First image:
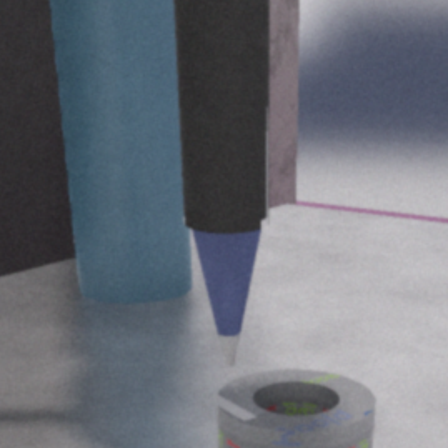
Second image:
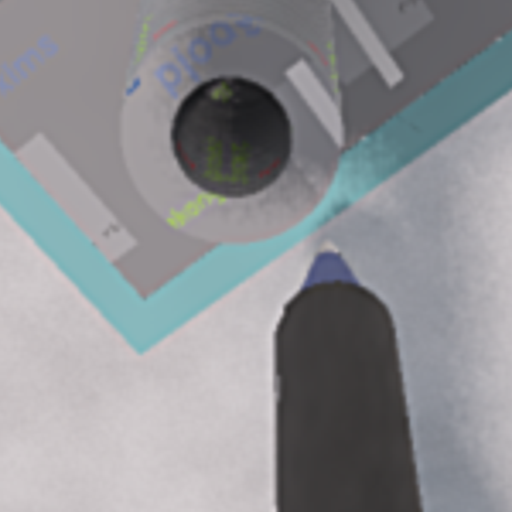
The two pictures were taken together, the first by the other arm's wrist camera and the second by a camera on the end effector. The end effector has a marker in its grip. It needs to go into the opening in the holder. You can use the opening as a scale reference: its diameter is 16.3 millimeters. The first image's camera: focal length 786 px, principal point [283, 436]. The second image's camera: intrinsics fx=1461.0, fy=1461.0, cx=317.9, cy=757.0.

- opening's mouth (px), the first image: [296, 397]
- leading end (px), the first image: [229, 365]
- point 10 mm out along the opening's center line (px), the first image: [297, 346]
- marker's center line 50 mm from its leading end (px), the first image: [223, 97]
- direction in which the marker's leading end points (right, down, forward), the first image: [-0.01, 0.87, 0.49]
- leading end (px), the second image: [326, 245]
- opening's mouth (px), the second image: [232, 139]
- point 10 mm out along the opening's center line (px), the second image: [231, 171]
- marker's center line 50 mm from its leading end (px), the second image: [341, 424]
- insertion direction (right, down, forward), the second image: [-0.03, -0.72, 0.70]
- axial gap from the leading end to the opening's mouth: 0.8 mm
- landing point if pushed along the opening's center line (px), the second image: [326, 243]
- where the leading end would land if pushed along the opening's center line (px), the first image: [229, 369]
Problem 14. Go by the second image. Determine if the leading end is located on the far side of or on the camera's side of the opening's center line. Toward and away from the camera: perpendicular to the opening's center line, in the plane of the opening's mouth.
far side
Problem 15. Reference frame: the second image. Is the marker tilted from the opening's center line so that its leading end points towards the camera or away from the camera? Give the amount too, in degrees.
away, 3 degrees
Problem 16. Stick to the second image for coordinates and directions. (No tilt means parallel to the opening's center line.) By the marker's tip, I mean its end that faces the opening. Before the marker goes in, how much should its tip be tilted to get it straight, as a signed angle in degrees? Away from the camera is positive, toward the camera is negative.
-3°
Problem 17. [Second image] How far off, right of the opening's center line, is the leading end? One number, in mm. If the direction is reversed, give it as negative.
12.7
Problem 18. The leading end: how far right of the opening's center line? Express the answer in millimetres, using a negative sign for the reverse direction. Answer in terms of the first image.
-12.9
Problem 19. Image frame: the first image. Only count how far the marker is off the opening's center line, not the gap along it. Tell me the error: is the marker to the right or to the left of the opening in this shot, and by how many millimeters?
To the left, 12.9 millimeters
